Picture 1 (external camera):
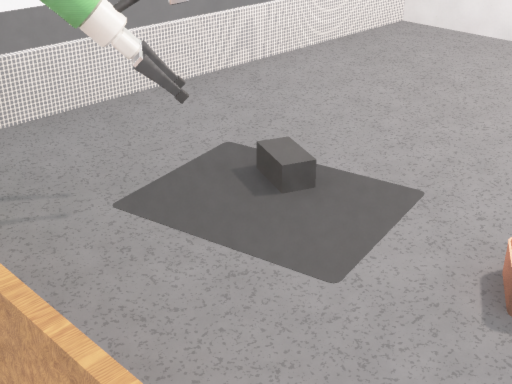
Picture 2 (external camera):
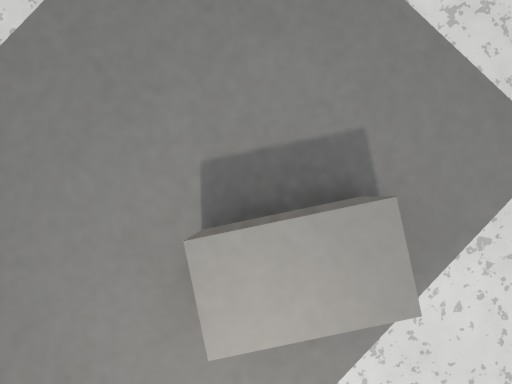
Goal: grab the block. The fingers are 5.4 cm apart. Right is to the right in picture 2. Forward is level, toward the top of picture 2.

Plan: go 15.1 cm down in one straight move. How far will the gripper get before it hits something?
All the way
